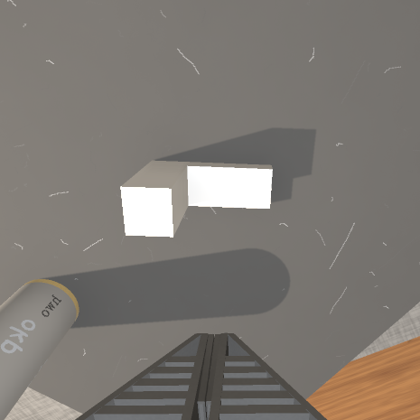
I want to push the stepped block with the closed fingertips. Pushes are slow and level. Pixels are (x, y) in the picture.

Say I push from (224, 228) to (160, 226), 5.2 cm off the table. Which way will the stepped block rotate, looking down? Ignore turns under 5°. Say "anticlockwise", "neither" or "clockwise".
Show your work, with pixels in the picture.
In the picture, it goes mostly left.
The center of mass is at (182, 191). Projected to the push's height, it's at (174, 205).
The push's line passes below the center of mass.
Pushing left, below the center of mass, turns it clockwise.
Answer: clockwise
